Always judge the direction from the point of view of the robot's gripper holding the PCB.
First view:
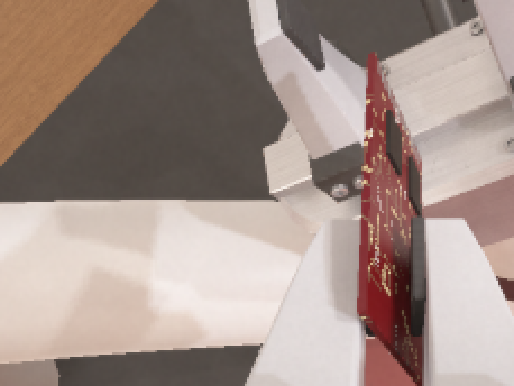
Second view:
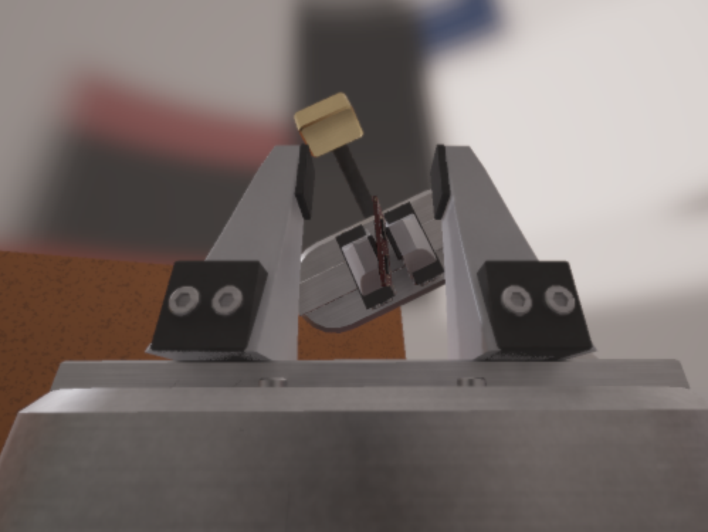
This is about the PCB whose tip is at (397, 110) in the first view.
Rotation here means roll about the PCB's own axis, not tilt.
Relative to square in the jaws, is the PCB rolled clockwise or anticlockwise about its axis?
Anticlockwise

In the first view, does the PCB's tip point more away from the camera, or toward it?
Away
